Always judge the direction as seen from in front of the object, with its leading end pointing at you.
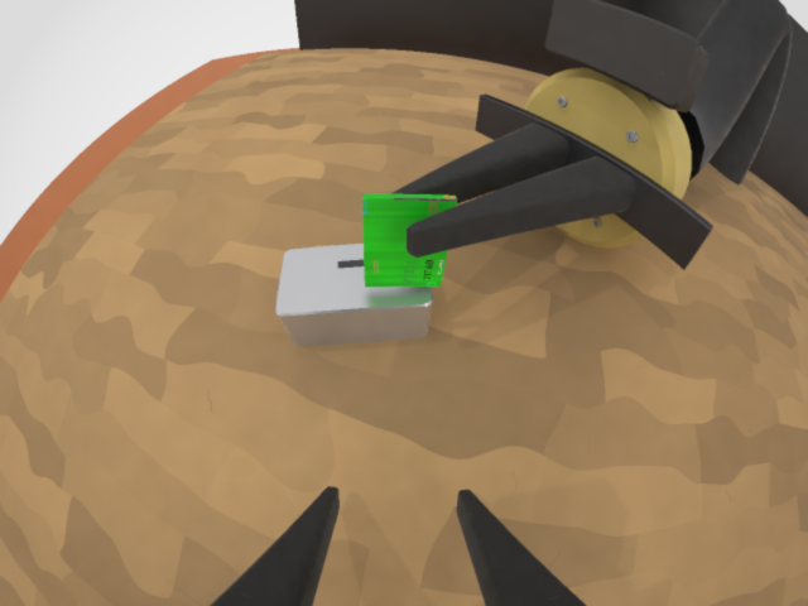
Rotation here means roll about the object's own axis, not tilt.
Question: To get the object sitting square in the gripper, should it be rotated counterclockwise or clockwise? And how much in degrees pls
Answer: 30° clockwise
